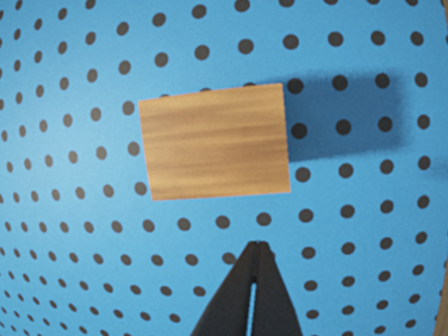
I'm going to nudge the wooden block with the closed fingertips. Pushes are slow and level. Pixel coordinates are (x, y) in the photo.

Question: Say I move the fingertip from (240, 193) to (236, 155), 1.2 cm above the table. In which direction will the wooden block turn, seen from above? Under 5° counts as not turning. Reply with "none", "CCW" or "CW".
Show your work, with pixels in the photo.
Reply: In the photo, it goes mostly up.
The center of mass is at (225, 137). Projected to the push's height, it's at (232, 133).
The push's line passes through the center of mass.
Pushing up, through the center of mass, slides it with almost no turn.
Answer: none
